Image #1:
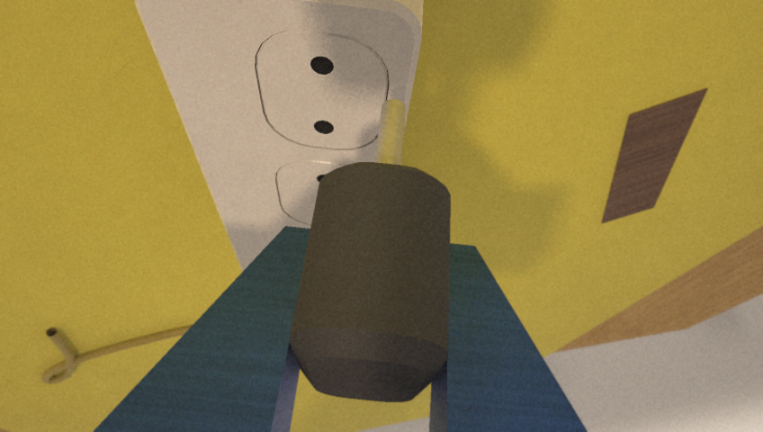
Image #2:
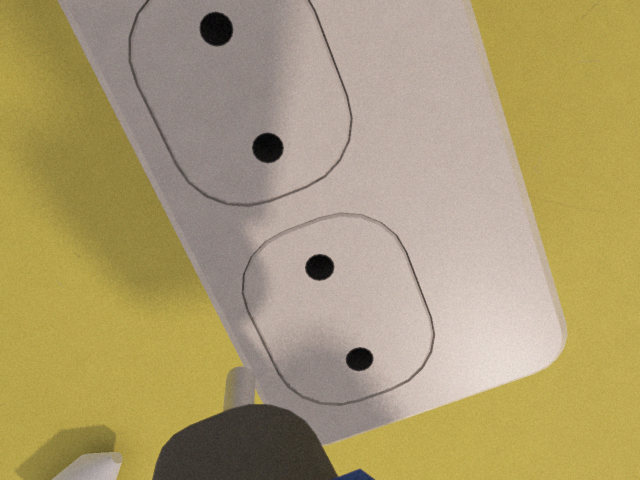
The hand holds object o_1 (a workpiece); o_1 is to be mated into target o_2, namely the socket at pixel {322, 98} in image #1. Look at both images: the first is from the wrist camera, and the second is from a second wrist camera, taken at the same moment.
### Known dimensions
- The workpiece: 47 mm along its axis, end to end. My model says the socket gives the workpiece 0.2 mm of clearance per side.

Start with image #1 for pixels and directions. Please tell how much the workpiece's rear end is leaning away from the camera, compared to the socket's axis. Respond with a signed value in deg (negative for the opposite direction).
0.4
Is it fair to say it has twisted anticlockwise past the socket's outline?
Yes
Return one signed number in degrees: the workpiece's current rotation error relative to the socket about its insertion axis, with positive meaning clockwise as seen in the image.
-1.8
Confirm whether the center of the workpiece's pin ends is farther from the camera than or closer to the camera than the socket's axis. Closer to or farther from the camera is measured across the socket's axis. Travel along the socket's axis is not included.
closer
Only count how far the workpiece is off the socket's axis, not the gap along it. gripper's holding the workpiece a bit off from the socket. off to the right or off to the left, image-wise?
to the right
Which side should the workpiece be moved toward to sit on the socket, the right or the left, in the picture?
left
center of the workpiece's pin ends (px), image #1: (390, 139)
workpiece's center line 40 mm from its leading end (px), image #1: (369, 338)
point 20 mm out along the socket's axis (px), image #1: (309, 170)
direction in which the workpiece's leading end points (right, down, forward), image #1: [0.09, -0.85, 0.51]
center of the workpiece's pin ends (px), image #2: (267, 424)
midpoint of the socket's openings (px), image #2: (340, 314)
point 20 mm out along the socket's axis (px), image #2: (349, 380)
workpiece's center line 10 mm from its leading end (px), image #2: (266, 466)
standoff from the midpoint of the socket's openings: 14.7 mm
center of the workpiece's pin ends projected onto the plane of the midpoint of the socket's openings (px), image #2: (269, 372)
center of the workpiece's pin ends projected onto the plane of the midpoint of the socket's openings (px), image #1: (394, 87)
